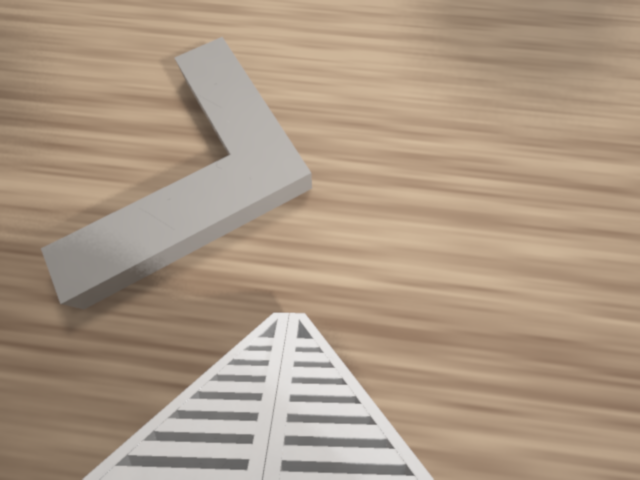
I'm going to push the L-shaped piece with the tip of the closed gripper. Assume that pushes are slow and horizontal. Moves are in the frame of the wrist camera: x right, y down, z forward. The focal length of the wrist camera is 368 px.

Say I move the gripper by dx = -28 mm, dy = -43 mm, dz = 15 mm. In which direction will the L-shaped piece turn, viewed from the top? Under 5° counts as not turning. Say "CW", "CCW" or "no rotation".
no rotation
